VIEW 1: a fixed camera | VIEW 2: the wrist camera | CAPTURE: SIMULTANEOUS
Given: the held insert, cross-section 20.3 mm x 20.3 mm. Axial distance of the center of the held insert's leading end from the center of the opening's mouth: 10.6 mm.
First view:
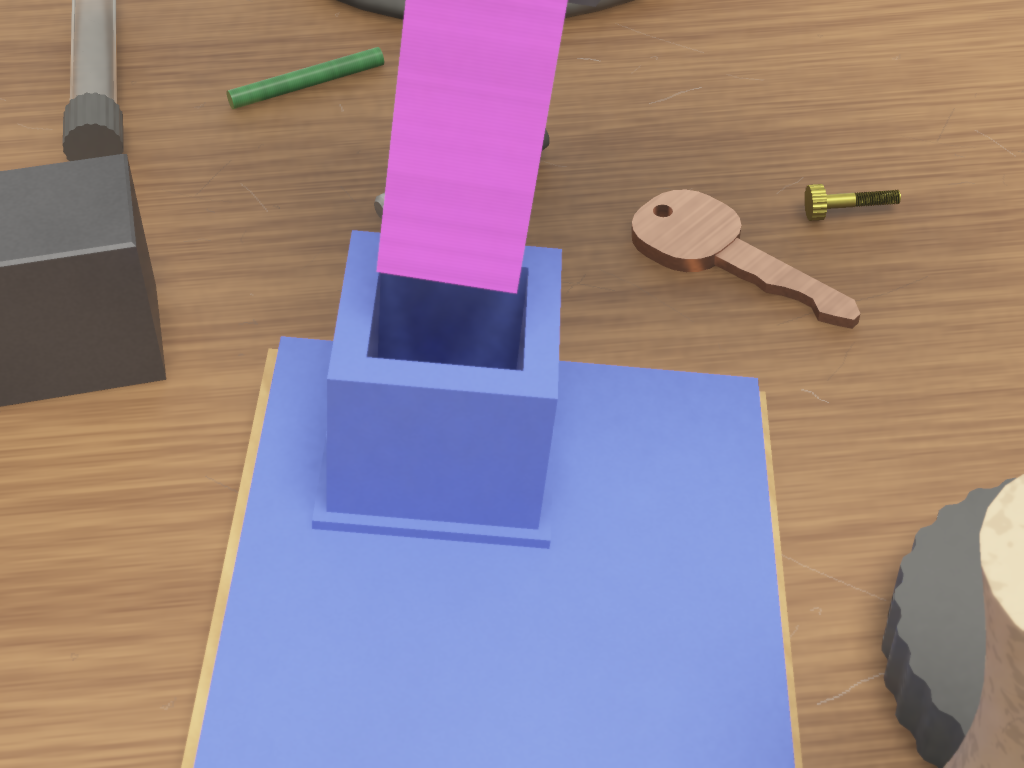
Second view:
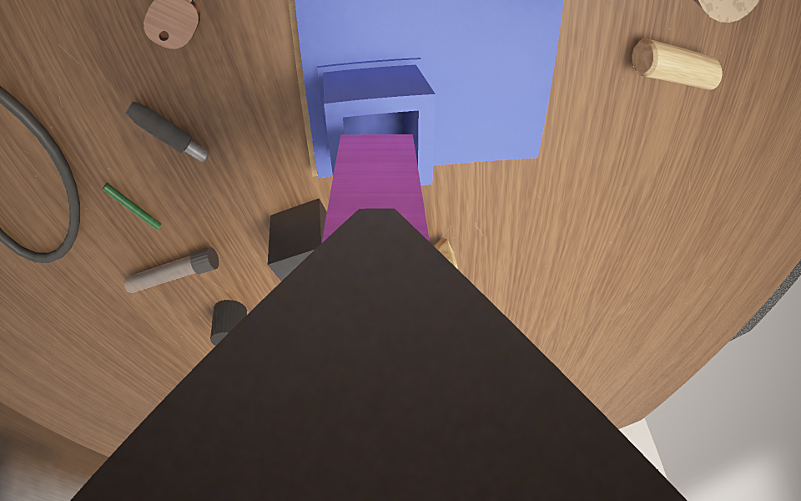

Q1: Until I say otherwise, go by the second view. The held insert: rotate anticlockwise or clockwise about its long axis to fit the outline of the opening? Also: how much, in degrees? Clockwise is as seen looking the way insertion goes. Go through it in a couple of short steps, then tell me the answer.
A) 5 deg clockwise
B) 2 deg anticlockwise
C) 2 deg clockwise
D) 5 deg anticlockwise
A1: Across its tip, its midline runs from (342, 166) to (411, 165)
Matched to the opening, that would run from (342, 167) to (411, 164)
So it's rolled about 2° clockwise
Answer: B

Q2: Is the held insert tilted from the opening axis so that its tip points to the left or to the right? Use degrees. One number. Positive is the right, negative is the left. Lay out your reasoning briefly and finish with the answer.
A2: Tip at (376, 165)
20 mm back along its center line: (376, 203)
If it were straight, that would be at (386, 206)
The difference has a component of 8.8 px to the left
At about 3.91 px/mm, that's 8.8 / 3.91 = 2.3 mm
Its rear end leans asin(2.3 / 20) = 7° that way, so its tip points to the right
Answer: +7

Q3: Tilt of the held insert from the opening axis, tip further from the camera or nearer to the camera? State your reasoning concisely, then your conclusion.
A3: Tip at (376, 165)
20 mm back along its center line: (376, 203)
If it were straight, that would be at (386, 206)
The difference has a component of 4.5 px nearer to the camera
At about 3.09 px/mm, that's 4.5 / 3.09 = 1.5 mm
Its rear end leans asin(1.5 / 20) = 4° that way, so its tip points further from the camera
Answer: further

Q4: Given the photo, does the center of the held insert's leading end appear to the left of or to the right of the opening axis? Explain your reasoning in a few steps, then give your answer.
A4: Tip at (376, 165), opening at (382, 146)
Gap along the axis ≈ 10.6 mm
Pushed straight in, it lands at (372, 148)
Its miss has a component of 9.8 px to the left
Scale that way ≈ 3.17 px/mm
Offset = 9.8 / 3.17 = 3.1 mm
Answer: left
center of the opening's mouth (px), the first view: (450, 310)
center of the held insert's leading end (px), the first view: (453, 244)
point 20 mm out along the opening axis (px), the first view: (458, 208)
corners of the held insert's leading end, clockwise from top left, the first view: (394, 197), (525, 218), (516, 293), (376, 271)
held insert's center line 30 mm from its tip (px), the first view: (479, 62)
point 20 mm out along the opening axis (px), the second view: (391, 181)
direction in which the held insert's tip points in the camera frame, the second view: [-0.04, -0.65, 0.76]
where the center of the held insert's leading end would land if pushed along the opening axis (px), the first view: (449, 296)

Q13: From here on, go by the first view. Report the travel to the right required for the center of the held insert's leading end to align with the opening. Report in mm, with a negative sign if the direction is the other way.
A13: +0.3
